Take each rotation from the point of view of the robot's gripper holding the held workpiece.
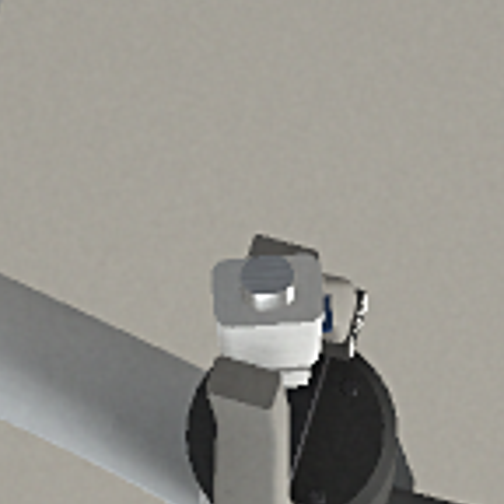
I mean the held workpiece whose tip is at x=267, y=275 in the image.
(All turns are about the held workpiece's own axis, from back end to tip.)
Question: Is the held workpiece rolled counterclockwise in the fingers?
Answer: no

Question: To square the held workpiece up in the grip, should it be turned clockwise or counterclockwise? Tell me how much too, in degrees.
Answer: counterclockwise, 21.7 degrees
